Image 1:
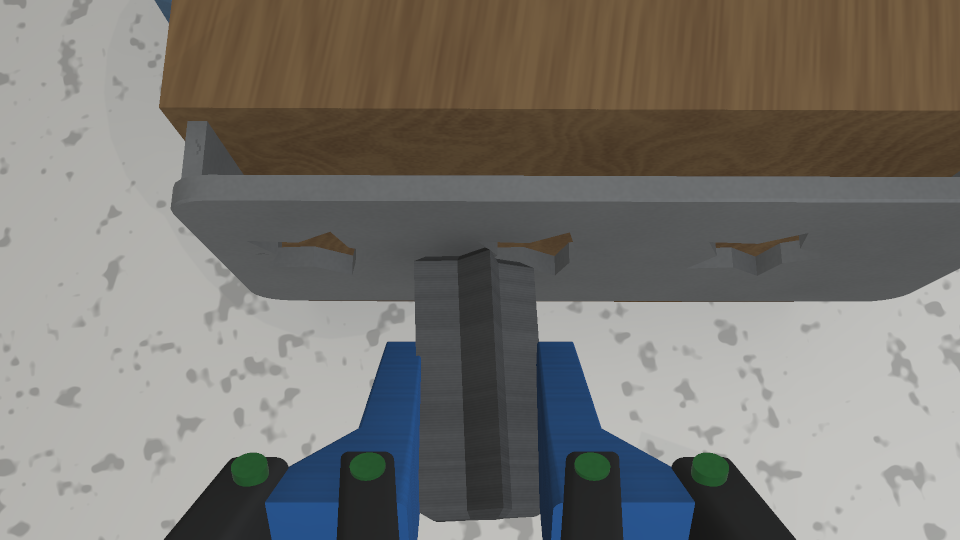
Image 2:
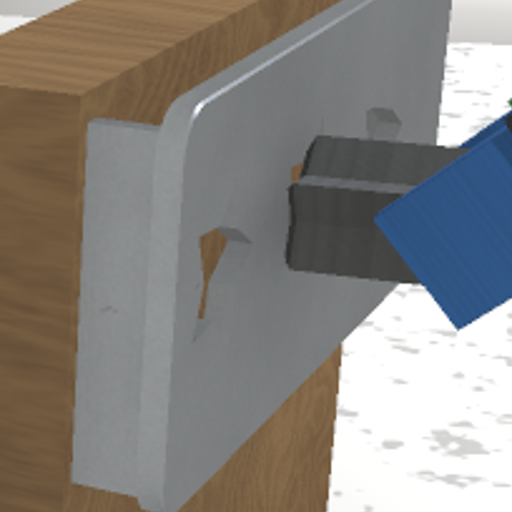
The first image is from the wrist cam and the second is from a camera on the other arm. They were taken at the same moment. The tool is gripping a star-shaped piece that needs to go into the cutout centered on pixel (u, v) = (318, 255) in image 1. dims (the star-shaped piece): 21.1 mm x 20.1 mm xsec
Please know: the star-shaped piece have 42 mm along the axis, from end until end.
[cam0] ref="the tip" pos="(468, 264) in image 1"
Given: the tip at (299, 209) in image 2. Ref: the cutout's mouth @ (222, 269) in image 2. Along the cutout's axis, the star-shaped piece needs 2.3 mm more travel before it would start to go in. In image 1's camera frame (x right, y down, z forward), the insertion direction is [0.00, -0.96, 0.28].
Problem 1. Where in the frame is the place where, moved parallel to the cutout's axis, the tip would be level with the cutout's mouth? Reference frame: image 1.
(468, 251)
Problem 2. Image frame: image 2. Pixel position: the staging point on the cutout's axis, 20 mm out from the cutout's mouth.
(365, 293)
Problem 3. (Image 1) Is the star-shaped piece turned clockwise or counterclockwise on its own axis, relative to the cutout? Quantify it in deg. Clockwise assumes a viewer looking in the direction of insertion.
0°
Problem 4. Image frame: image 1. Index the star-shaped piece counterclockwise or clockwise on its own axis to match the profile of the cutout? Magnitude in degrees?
0°
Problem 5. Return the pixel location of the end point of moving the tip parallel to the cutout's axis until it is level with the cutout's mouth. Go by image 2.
(284, 206)
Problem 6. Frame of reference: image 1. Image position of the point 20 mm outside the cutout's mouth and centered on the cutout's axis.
(312, 368)
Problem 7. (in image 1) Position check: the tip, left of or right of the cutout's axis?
Right
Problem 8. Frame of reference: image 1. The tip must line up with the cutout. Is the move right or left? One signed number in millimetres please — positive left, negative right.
25.9
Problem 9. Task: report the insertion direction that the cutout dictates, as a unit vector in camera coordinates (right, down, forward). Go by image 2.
[-0.86, -0.18, 0.48]
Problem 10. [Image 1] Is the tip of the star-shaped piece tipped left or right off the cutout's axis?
Left
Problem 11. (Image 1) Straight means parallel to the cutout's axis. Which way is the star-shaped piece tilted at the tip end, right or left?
Left
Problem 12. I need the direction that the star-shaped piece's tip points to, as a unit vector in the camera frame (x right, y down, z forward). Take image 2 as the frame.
[-0.88, -0.13, 0.46]
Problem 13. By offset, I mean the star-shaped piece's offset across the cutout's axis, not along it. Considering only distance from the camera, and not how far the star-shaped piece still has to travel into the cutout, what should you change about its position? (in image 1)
Move it farther from the camera
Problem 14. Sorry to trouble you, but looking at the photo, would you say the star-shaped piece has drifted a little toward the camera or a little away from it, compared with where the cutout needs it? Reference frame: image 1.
toward
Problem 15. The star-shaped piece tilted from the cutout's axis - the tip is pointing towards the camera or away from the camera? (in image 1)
Away
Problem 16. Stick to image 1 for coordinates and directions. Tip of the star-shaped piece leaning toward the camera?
No
